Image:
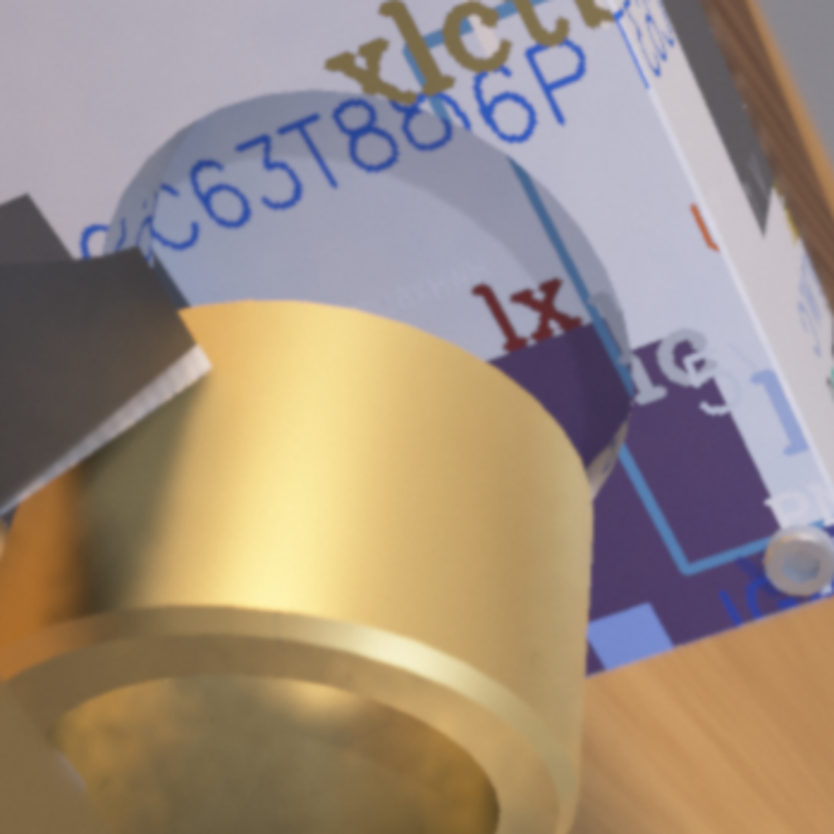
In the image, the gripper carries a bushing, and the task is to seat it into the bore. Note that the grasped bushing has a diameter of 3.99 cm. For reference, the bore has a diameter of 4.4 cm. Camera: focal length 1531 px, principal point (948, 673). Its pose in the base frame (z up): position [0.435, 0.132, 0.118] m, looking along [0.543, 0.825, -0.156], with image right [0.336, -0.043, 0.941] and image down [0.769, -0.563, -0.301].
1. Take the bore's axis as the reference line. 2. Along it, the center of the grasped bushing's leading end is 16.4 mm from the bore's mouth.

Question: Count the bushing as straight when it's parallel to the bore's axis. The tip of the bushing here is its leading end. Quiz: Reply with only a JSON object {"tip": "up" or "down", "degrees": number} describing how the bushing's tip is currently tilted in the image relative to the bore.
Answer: {"tip": "up", "degrees": 19}
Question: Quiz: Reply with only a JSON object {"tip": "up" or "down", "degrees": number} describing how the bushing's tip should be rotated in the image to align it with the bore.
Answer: {"tip": "down", "degrees": 19}
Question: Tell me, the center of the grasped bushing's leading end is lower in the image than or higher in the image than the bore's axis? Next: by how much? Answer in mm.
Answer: 5 mm lower
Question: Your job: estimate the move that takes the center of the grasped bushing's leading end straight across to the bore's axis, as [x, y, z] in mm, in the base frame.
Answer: [-4.9, 0.0, 1.6]
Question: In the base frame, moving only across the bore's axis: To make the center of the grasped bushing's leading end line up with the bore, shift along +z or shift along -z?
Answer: +z
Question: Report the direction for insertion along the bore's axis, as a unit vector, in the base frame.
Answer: [-0.01, 1.00, 0.00]
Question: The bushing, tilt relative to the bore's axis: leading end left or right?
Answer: left
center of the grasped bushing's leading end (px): (333, 501)
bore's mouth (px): (373, 356)
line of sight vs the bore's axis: 28 degrees
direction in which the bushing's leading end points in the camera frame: [-0.10, -0.80, 0.59]
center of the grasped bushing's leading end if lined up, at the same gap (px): (316, 441)
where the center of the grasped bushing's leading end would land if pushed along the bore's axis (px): (387, 411)
